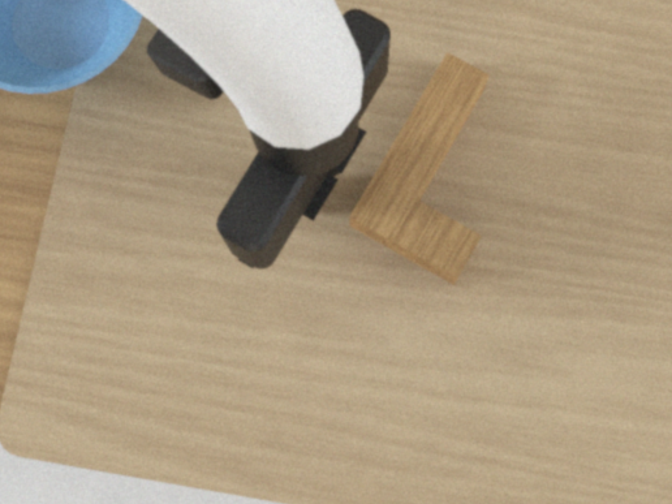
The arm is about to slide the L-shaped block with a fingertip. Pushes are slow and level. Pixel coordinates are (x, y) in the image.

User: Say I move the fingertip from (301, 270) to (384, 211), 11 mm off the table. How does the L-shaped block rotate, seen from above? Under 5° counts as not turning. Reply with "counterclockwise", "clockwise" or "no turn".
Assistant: no turn
